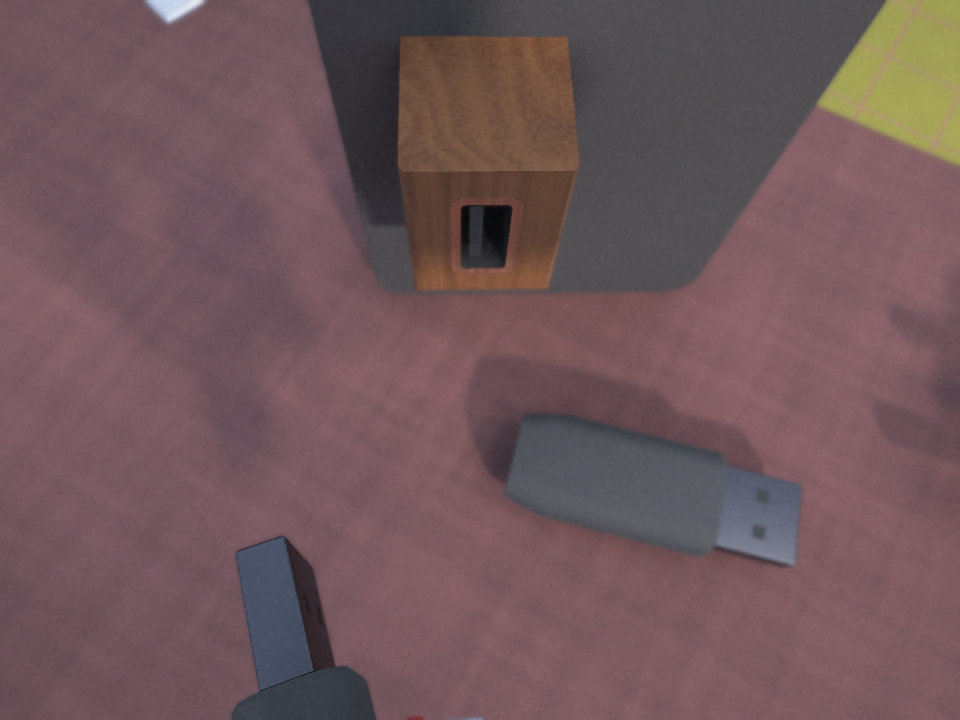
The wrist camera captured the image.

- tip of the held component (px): (276, 558)
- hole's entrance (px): (484, 239)
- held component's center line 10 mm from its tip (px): (298, 666)
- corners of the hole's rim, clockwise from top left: (460, 204), (513, 204), (505, 268), (460, 268)
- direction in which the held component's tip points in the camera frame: [-0.33, -0.82, 0.47]
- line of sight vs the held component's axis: 72 deg
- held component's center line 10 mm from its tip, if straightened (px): (267, 674)
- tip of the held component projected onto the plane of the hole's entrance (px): (299, 266)
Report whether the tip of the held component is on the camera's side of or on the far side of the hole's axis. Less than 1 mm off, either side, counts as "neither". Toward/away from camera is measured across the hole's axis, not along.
far side
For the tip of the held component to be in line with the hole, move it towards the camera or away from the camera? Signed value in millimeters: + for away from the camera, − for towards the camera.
-7.5
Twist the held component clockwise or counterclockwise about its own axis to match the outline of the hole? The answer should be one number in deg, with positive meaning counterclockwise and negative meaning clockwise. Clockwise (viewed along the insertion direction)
0
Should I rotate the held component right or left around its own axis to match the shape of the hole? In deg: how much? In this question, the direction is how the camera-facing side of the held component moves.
0 deg
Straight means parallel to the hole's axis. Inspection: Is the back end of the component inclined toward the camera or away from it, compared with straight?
The back end is inclined 11° toward the camera.
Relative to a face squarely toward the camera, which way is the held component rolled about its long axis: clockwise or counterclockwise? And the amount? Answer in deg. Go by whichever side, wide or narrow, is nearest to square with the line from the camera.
counterclockwise, 11 deg
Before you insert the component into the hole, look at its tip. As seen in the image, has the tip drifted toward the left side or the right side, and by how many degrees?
The left side, 17 degrees
